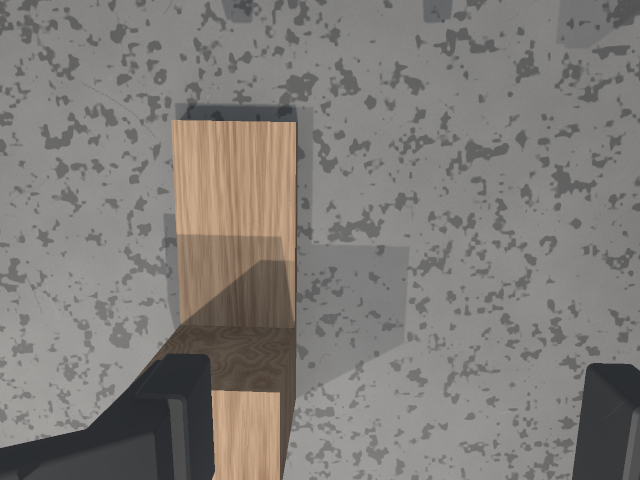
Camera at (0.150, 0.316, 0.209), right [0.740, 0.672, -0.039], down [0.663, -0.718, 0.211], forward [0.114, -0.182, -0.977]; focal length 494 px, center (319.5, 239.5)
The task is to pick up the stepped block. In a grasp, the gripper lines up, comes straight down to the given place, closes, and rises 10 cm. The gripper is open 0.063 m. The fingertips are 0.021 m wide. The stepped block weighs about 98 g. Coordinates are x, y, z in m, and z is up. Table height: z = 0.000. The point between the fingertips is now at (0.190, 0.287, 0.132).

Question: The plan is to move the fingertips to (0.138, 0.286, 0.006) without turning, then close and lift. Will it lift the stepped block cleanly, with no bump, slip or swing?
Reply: No.
